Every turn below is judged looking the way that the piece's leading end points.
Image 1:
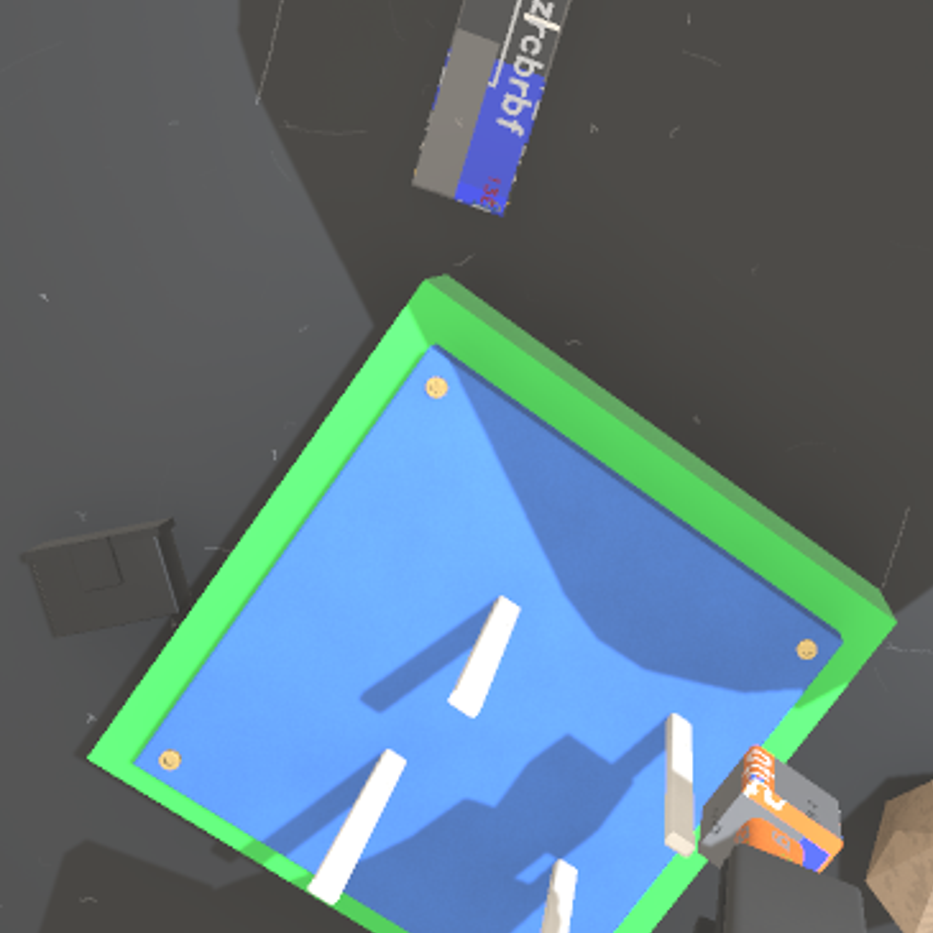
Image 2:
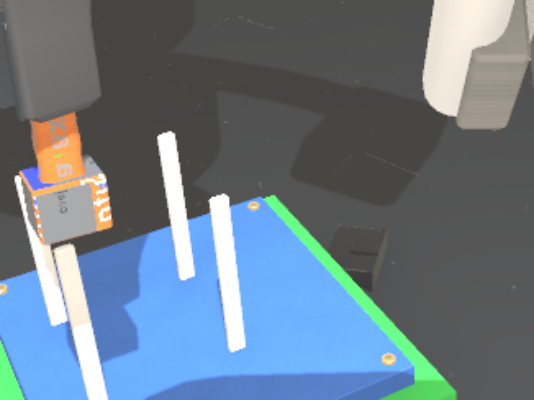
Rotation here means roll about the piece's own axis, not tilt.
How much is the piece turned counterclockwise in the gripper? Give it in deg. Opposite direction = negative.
-14.0
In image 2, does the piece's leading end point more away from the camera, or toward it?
away
